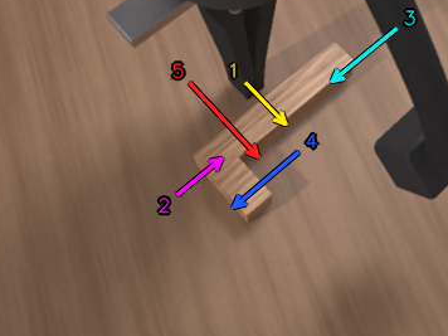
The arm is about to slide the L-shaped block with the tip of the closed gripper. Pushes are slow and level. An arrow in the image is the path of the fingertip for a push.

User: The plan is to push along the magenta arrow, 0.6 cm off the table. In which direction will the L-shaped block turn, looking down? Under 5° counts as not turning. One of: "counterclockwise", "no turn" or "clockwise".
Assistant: no turn
